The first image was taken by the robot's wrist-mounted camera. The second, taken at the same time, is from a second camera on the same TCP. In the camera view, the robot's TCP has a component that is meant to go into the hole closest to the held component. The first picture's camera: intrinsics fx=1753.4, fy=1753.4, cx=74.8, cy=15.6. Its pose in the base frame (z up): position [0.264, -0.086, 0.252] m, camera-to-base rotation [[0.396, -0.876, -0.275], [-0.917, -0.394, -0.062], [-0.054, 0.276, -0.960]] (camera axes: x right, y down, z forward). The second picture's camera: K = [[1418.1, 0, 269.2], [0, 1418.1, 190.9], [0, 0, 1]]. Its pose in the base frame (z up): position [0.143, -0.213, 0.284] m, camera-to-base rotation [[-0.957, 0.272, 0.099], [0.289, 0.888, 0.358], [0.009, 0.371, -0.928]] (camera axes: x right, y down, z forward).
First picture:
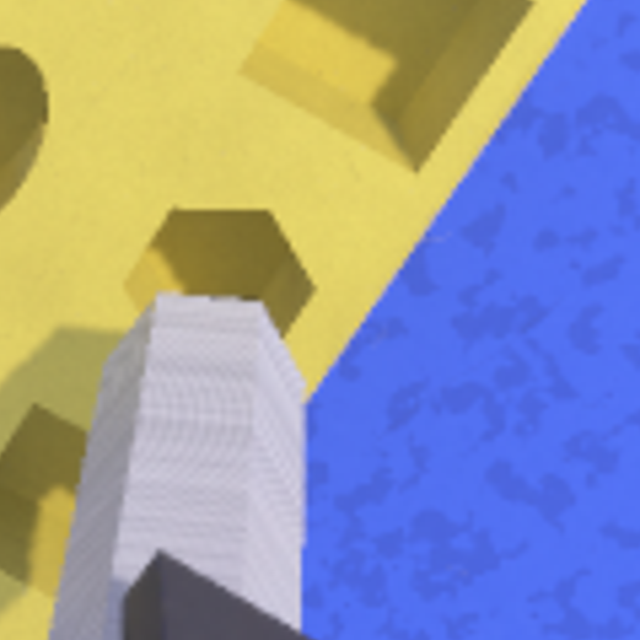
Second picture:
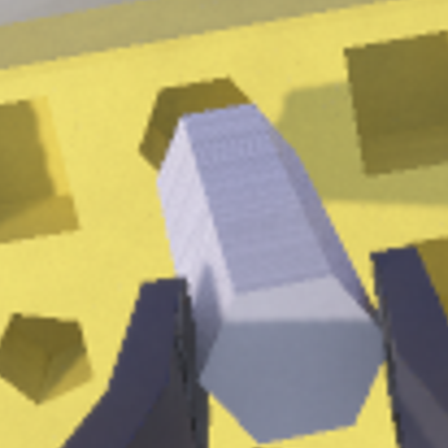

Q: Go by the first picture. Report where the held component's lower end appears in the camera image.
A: [204, 371]
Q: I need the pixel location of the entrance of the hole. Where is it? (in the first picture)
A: [219, 287]
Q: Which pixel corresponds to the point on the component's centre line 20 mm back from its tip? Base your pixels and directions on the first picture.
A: [193, 472]
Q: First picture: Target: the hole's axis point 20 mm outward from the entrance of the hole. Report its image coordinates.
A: [223, 357]
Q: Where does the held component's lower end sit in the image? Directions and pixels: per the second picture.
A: [227, 168]
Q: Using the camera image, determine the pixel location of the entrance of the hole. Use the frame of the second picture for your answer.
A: [206, 139]
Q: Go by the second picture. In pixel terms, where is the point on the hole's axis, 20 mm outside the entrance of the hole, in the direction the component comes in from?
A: [202, 179]
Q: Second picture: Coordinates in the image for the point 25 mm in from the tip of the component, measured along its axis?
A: [246, 222]
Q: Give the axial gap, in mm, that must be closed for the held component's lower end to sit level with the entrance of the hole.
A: 17 mm
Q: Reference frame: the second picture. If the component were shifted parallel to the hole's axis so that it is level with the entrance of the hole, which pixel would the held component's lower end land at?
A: [229, 135]
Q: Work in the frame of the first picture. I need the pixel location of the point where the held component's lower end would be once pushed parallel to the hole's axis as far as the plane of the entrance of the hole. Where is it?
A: [202, 312]
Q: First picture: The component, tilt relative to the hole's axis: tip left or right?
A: right
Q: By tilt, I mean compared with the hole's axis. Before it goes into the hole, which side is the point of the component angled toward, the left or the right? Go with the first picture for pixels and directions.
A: It's angled toward the right.
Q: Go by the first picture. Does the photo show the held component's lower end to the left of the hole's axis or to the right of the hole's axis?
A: left
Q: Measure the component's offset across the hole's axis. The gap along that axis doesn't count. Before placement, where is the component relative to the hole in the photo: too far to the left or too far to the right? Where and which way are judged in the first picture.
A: It's too far to the left.
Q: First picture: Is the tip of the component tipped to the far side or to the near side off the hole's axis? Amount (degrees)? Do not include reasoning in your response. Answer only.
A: near side, 6°
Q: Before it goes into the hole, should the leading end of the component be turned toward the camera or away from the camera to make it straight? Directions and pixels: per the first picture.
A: away
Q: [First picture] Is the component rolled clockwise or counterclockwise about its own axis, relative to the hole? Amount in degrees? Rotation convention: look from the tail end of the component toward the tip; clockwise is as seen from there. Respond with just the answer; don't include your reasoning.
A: clockwise, 2°
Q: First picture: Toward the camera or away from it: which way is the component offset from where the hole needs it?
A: Away
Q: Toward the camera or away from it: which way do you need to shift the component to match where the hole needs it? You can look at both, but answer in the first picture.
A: Toward
